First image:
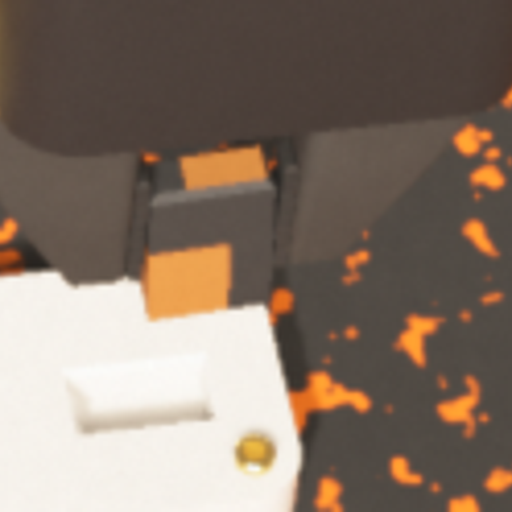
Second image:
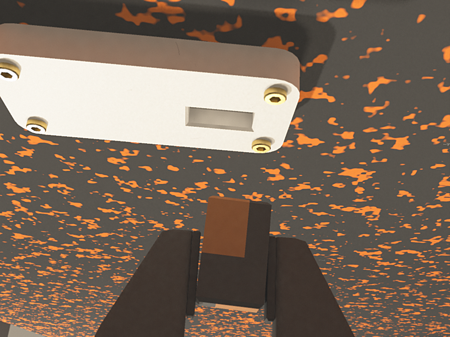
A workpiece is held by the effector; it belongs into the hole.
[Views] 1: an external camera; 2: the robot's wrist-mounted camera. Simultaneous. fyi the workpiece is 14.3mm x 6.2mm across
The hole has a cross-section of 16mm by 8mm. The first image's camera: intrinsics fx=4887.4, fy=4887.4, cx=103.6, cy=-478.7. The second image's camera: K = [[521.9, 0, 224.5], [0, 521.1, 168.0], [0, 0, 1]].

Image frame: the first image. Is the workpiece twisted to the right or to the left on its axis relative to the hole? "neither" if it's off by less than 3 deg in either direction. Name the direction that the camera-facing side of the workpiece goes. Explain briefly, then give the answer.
Across its tip, its midline runs from [150, 303] to [256, 288]
Matched to the hole, that would run from [150, 303] to [256, 288]
So it's rolled about 0°
Final answer: neither

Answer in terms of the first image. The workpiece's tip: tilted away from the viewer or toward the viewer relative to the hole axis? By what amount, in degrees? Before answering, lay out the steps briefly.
If it were straight, the workpiece would be seen about 36° from end-on
It's seen about 35° from end-on
Its tail end leans 36 - 35 = 1° toward the viewer, so its tip points away from the viewer
Final answer: away, 1 deg

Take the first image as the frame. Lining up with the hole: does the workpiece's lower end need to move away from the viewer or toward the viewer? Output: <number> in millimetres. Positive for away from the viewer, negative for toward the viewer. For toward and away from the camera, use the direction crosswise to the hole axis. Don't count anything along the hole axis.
0.0

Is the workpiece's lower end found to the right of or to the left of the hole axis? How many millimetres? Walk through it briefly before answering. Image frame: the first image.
Tip at [203, 296], hole at [142, 394]
Gap along the axis ≈ 20.6 mm
Pushed straight in, it lands at [192, 399]
Its miss has a component of 50.8 px to the right
Scale that way ≈ 8.48 px/mm
Offset = 50.8 / 8.48 = 6.0 mm
Final answer: right, 6.0 mm

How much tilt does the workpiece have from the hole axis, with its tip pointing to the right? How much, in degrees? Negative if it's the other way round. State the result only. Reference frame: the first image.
+2

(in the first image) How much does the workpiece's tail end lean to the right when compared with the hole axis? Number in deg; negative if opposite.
-2
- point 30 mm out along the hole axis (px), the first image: [156, 241]
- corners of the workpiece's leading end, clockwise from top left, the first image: [146, 288], [253, 272], [260, 304], [153, 319]
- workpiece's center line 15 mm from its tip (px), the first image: [206, 218]
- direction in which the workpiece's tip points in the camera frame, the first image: [-0.01, 0.70, 0.71]
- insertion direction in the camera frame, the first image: [-0.05, 0.71, 0.71]
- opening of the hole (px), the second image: [220, 119]
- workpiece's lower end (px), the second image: [239, 202]
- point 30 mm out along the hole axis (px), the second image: [211, 237]
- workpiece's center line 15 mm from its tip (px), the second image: [232, 266]
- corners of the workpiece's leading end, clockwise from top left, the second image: [212, 195], [267, 202], [264, 209], [212, 202]
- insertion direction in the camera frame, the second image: [0.06, -0.90, 0.42]
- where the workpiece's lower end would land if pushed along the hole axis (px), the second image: [243, 124]

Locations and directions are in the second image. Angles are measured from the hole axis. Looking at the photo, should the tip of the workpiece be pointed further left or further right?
It should be pointed further left.

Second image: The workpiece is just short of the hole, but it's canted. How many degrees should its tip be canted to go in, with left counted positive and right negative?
+2°

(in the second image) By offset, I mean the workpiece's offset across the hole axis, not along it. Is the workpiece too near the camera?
No

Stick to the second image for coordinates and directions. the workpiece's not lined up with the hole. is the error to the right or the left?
to the right

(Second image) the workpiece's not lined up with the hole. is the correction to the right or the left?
to the left
